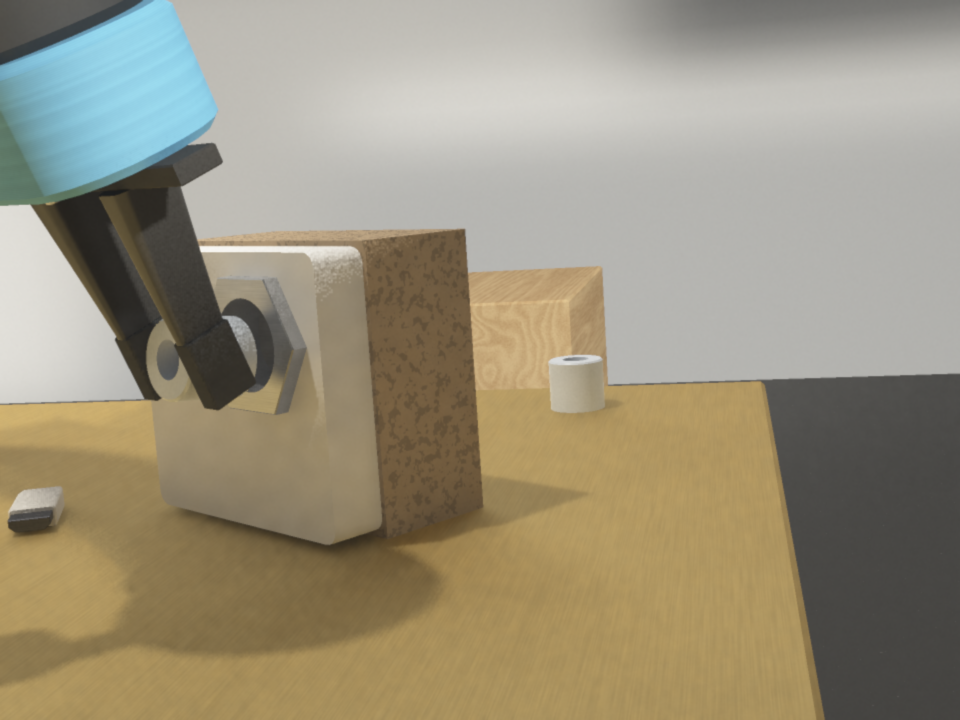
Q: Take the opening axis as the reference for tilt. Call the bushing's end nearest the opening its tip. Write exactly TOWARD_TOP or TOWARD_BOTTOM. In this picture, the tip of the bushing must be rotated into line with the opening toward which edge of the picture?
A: TOWARD_TOP
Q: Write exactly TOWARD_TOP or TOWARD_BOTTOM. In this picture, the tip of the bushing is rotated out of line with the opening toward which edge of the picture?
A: TOWARD_BOTTOM
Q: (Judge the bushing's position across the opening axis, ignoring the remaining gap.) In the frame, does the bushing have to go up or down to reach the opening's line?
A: It has to go up in the frame.
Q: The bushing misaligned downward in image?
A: Yes
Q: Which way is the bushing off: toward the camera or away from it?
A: Toward the camera, 5.3 mm.
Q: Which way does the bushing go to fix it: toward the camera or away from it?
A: Away from the camera, 5.3 mm.
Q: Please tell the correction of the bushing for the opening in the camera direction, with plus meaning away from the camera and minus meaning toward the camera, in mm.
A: +5.3 mm
